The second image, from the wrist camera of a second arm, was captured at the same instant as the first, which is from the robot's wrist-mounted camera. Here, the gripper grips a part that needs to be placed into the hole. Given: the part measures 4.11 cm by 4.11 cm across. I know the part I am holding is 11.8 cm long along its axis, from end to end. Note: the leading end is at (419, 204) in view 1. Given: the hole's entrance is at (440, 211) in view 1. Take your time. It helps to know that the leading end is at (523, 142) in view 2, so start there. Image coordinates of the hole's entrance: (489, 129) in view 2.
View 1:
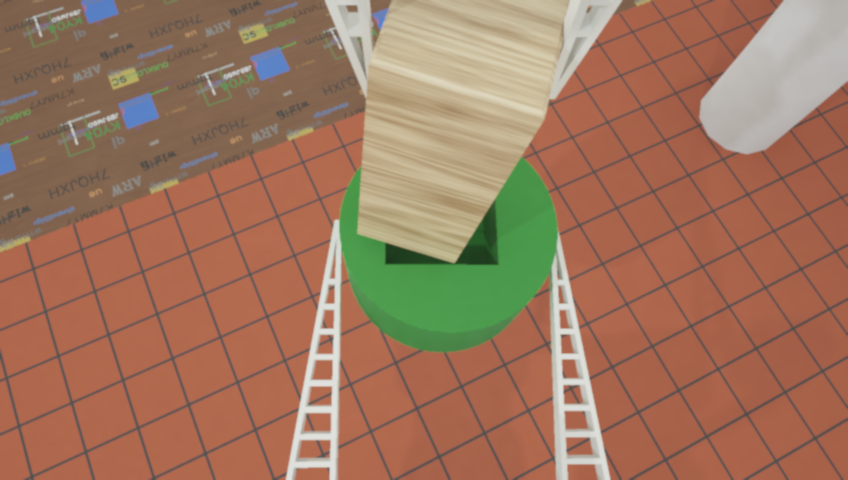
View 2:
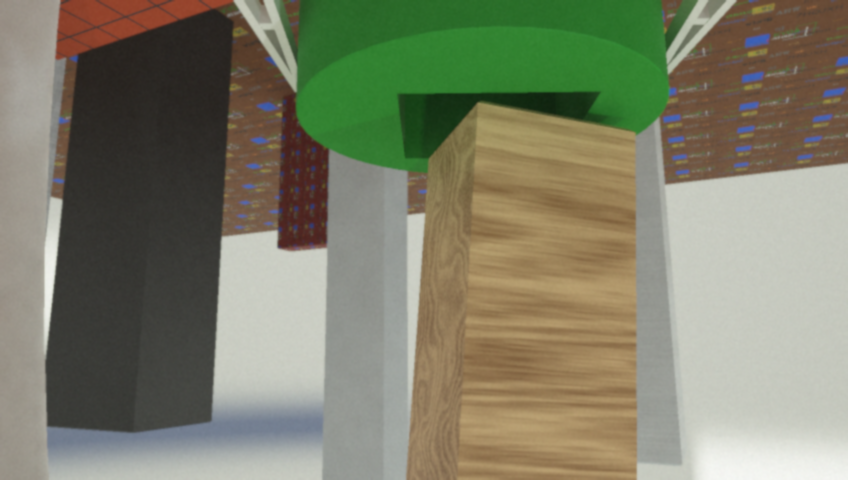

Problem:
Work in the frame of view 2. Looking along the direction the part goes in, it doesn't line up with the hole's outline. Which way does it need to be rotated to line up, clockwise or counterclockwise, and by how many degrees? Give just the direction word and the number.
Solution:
counterclockwise 16

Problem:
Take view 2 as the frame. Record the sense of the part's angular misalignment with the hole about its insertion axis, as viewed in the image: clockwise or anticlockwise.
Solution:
clockwise

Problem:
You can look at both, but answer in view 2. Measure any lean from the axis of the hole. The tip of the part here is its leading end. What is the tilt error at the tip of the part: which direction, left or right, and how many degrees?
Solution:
Right, 4°

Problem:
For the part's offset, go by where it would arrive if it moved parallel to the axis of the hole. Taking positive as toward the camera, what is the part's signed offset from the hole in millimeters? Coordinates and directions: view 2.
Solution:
-3 mm

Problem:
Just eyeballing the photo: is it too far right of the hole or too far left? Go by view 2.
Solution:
It's too far right.

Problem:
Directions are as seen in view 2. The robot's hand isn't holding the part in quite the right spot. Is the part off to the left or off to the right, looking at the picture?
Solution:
It's off to the right.

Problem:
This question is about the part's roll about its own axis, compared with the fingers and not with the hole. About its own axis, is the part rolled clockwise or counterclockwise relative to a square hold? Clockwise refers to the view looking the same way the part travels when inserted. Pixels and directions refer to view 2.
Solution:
Clockwise

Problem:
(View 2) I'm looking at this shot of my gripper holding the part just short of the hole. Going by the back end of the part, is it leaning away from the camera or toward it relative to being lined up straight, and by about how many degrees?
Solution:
Toward the camera, 2°

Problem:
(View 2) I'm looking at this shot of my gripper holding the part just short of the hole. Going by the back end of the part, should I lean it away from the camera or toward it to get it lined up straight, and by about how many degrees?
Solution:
Away from the camera, 2°
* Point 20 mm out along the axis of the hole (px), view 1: (444, 192)
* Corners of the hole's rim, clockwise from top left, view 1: (386, 161), (493, 162), (498, 264), (384, 264)
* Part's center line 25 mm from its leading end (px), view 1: (427, 180)
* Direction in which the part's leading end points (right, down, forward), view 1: [-0.13, 0.31, 0.94]
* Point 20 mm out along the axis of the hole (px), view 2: (491, 202)
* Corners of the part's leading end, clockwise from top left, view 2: (481, 100), (628, 128), (554, 174), (434, 154)
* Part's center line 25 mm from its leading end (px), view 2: (519, 232)
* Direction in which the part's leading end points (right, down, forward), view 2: [0.07, -0.98, 0.21]
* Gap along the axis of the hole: 3 mm
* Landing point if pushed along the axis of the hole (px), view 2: (522, 132)
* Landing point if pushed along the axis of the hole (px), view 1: (418, 207)

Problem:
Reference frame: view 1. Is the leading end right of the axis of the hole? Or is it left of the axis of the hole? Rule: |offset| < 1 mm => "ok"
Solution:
Left

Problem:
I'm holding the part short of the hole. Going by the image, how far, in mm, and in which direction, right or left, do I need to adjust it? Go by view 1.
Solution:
9 mm, right
